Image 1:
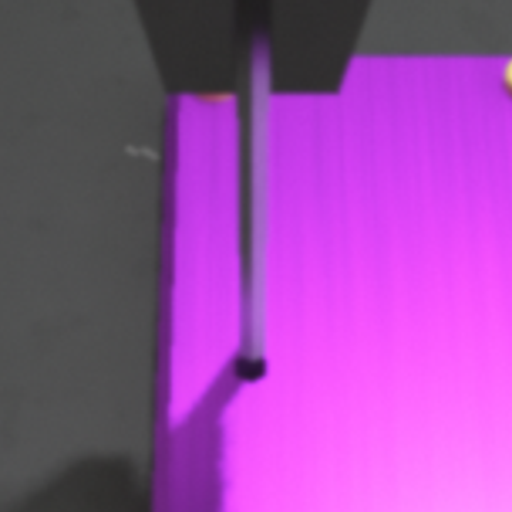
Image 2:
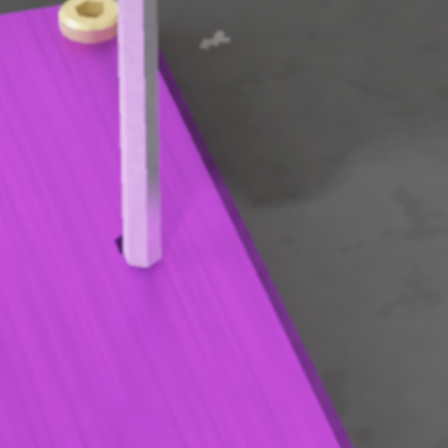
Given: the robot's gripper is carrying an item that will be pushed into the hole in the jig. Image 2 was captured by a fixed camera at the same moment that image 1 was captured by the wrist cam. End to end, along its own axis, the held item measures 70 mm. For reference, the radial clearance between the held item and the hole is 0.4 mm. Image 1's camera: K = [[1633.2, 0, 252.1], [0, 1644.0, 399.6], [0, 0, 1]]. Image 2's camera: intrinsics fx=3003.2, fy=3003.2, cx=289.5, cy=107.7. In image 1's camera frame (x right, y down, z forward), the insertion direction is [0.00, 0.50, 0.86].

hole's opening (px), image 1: (251, 367)
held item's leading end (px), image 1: (252, 349)
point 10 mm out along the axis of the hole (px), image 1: (251, 314)
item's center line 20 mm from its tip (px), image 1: (252, 231)
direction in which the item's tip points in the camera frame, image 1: [0.00, 0.52, 0.86]
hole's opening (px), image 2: (137, 243)
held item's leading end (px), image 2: (142, 257)
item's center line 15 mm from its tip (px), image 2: (139, 109)
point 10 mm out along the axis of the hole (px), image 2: (134, 144)
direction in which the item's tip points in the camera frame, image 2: [-0.01, 0.80, 0.60]
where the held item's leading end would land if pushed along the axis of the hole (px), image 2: (142, 259)
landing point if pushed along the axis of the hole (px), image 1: (252, 350)
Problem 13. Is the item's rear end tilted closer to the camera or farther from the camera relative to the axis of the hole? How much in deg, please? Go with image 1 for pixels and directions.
1° farther
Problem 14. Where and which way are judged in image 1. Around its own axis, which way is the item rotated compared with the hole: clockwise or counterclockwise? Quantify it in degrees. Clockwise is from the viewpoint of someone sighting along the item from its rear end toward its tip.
0°
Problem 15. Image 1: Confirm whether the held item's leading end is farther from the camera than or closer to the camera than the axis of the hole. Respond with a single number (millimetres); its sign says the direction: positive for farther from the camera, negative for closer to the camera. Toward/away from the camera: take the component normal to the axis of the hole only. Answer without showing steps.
2.2
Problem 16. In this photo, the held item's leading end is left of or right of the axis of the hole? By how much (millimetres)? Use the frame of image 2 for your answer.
0.4 mm right
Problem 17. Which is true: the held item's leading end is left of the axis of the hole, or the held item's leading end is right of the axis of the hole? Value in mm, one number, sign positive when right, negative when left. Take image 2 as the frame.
0.4
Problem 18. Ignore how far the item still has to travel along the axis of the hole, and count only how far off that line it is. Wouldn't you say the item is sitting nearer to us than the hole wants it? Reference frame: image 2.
Yes
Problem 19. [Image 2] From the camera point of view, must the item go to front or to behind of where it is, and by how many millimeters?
To behind, 2.1 mm
